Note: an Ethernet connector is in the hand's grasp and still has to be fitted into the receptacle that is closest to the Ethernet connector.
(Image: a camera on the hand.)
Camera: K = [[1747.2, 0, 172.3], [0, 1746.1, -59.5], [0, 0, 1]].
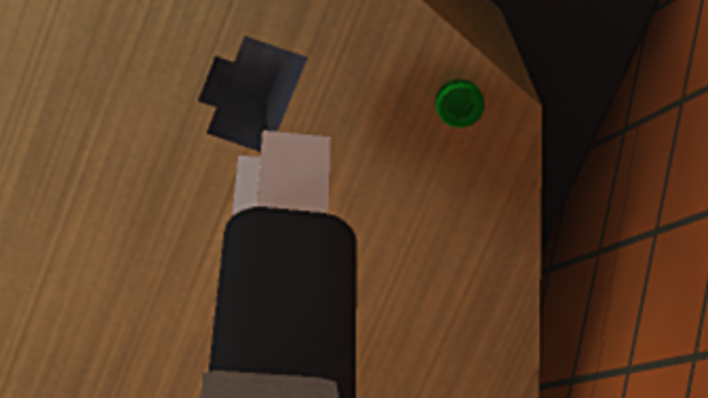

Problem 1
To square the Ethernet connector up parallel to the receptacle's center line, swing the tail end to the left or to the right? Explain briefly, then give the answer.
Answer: Tip at [291, 179]
20 mm back along its center line: [283, 316]
If it were straight, that would be at [298, 276]
The difference has a component of 16.6 px to the left
At about 11.22 px/mm, that's 16.6 / 11.22 = 1.5 mm
Its tail end leans asin(1.5 / 20) = 4° that way, so its tip points to the right
=> Right

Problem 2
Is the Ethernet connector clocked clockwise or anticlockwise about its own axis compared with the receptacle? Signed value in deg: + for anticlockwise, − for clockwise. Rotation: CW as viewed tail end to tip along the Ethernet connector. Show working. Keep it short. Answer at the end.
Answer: Across its tip, its midline runs from [247, 175] to [336, 183]
Matched to the receptacle, that would run from [250, 165] to [333, 193]
So it's rolled about 16° anticlockwise
=> 16

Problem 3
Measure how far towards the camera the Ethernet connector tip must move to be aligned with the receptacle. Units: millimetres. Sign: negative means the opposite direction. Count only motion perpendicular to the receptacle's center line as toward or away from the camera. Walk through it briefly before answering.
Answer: Tip at [291, 179], receptacle at [256, 95]
Gap along the axis ≈ 18.8 mm
Pushed straight in, it lands at [286, 106]
Its miss has a component of 11.5 px further from the camera
Scale that way ≈ 8.43 px/mm
Offset = 11.5 / 8.43 = 1.4 mm
=> 1.4

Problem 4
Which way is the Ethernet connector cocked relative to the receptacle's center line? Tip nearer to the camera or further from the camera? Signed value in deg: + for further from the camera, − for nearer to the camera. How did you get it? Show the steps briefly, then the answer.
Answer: If it were straight, the Ethernet connector would be seen about 25° from end-on
It's seen about 38° from end-on
Its tail end leans 38 - 25 = 13° further from the camera, so its tip points nearer to the camera
=> -13

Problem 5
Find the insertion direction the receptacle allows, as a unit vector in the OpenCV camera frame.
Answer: [0.04, -0.30, 0.95]

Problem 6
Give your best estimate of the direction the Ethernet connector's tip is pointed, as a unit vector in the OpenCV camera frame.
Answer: [0.10, -0.50, 0.86]
